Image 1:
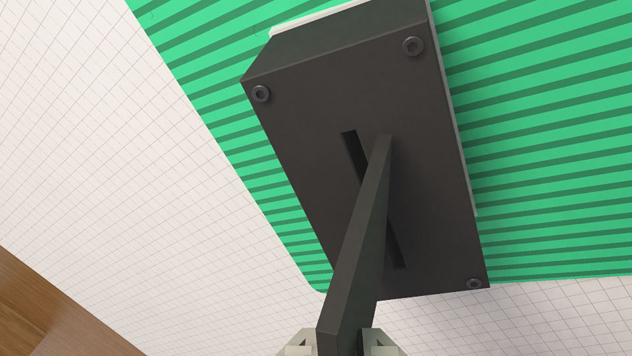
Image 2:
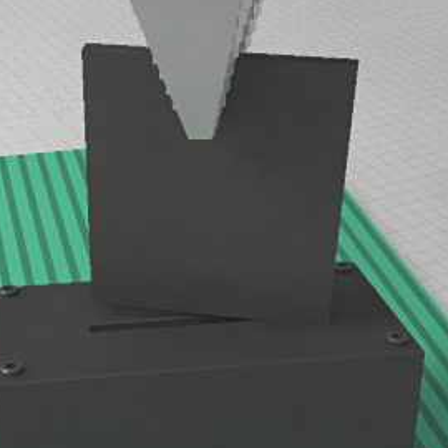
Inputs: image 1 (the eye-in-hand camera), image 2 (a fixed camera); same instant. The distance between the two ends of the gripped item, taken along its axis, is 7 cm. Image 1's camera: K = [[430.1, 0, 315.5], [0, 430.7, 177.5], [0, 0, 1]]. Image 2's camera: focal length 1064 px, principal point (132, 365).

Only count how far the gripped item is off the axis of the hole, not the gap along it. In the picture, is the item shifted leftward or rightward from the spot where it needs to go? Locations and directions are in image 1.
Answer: It's shifted rightward.
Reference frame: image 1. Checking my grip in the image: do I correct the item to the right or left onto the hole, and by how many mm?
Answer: Left, 1.5 mm
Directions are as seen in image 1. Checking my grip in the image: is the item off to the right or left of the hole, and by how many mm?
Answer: Right, 1.5 mm
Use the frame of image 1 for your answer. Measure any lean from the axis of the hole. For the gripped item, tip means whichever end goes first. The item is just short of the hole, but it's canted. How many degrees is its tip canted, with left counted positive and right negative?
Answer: -8°
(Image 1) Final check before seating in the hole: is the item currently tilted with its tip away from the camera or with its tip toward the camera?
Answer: It is tilted with its tip 2° toward the camera.
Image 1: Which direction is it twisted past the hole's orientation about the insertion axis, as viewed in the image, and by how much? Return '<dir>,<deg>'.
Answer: clockwise,19
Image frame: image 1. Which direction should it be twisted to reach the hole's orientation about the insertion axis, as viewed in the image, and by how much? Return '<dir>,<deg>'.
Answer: counterclockwise,19
